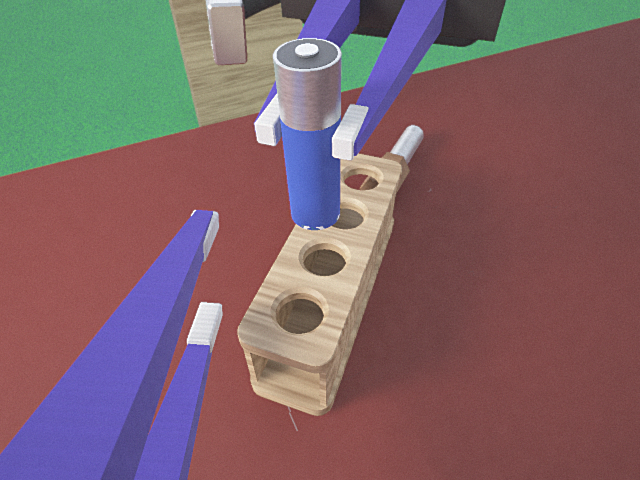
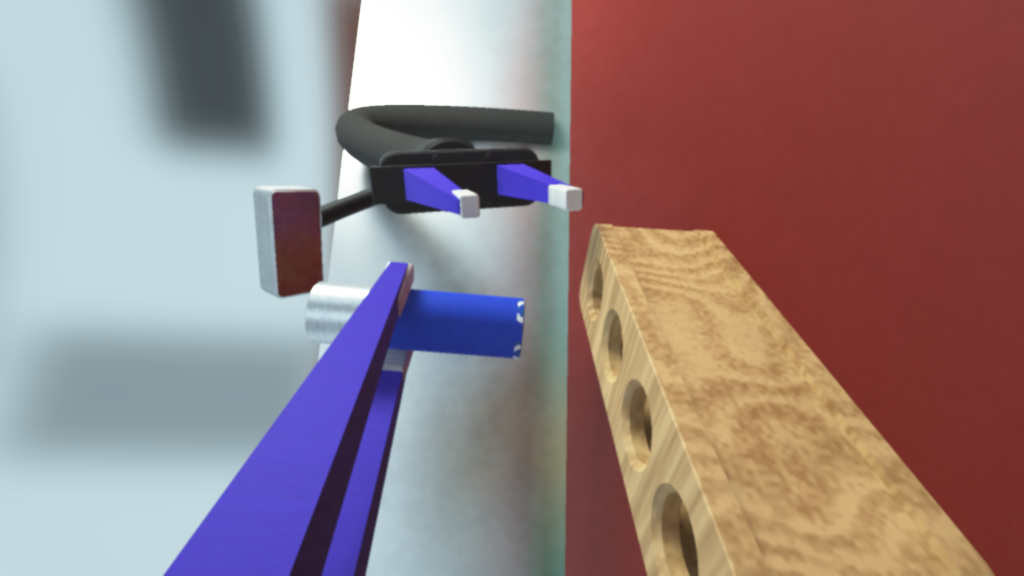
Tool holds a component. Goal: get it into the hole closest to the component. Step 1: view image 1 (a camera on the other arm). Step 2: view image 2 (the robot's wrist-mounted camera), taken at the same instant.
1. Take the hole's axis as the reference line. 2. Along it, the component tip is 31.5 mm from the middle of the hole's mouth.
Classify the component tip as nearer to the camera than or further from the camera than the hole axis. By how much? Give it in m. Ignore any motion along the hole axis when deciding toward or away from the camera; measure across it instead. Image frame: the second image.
Further, 0.0013 m
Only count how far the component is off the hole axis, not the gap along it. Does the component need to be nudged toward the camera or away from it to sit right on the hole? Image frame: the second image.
Toward it
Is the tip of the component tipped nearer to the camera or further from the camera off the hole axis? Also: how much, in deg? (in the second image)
Nearer, 2°
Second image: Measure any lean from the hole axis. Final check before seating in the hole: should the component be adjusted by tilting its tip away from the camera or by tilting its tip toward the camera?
It should be adjusted by tilting its tip 2° away from the camera.
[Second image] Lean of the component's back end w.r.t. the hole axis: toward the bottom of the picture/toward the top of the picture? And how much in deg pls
Up, 2°
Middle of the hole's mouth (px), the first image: (324, 256)
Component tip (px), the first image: (315, 212)
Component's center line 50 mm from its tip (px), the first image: (310, 110)
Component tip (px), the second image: (521, 328)
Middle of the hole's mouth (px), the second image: (611, 345)
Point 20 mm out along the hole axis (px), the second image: (554, 343)
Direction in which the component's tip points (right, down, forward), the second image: [1.00, 0.09, 0.04]
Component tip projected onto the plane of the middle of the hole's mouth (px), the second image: (610, 332)
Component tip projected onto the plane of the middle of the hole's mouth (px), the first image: (316, 260)
